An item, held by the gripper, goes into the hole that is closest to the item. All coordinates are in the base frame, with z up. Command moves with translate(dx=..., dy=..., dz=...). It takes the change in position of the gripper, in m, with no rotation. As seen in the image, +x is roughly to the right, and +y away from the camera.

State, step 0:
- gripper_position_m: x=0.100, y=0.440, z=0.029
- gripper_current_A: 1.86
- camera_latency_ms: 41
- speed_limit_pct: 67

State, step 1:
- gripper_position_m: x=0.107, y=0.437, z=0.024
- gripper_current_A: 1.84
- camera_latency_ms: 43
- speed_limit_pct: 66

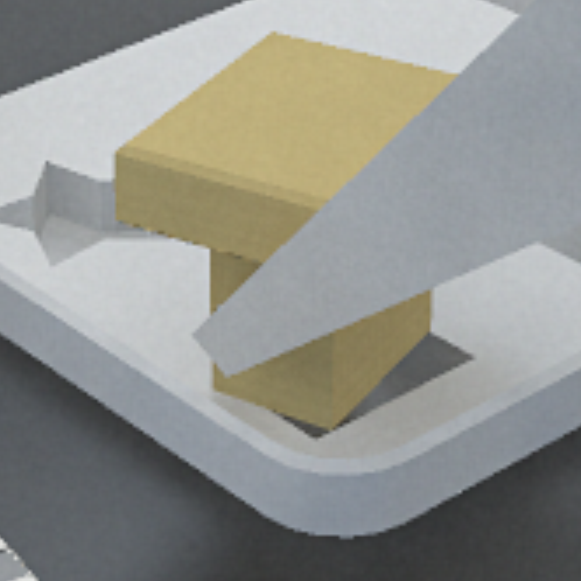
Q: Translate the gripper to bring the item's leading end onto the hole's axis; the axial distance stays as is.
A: translate(dx=0.003, dy=-0.002, dz=0.000)

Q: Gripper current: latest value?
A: 1.84 A

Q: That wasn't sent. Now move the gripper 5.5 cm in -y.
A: translate(dx=0.000, dy=-0.055, dz=0.000)

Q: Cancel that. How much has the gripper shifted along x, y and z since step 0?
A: x=0.007, y=-0.003, z=-0.005
